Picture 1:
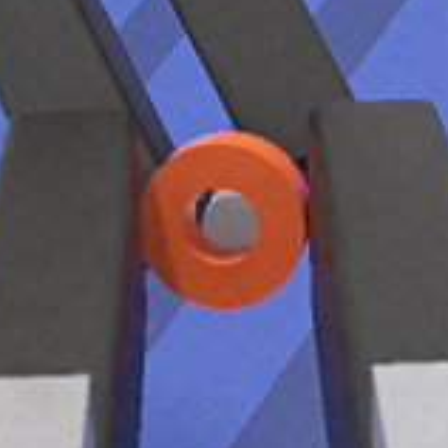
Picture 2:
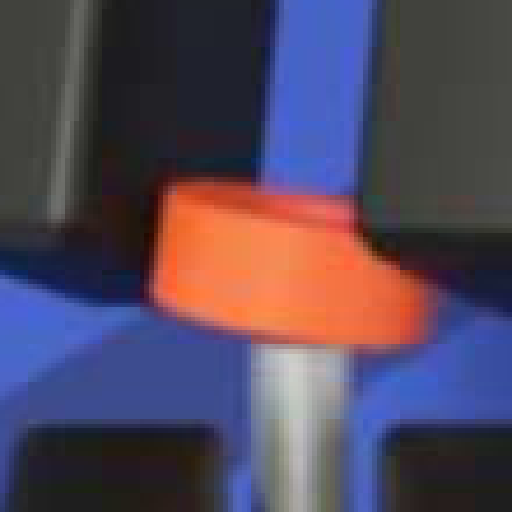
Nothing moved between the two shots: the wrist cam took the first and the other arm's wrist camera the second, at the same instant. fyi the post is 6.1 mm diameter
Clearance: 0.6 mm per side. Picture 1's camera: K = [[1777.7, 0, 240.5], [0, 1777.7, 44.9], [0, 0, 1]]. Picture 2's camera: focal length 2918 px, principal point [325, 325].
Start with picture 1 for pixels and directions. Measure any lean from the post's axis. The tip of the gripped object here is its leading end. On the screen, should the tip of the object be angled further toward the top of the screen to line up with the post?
No
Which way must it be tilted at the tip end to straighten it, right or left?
left
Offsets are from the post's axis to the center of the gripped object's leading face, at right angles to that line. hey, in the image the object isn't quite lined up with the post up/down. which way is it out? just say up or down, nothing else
up
